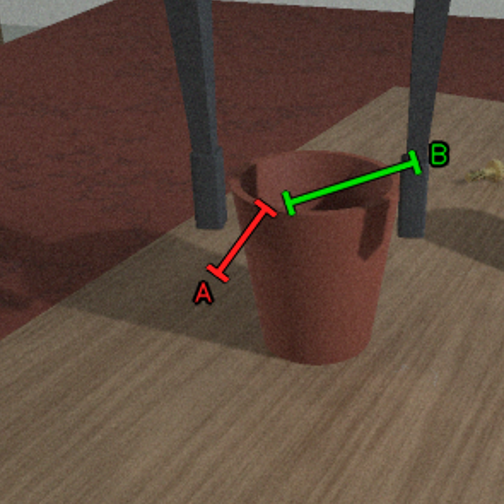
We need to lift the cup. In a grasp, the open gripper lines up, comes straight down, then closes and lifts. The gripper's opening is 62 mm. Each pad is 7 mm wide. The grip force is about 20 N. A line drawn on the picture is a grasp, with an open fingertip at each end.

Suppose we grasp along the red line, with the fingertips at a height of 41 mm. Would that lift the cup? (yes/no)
no
